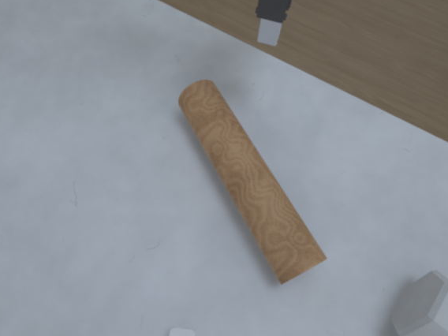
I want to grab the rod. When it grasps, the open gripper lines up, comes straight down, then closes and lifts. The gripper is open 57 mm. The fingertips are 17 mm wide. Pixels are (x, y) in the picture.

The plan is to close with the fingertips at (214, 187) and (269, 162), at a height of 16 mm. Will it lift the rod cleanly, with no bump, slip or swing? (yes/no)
yes
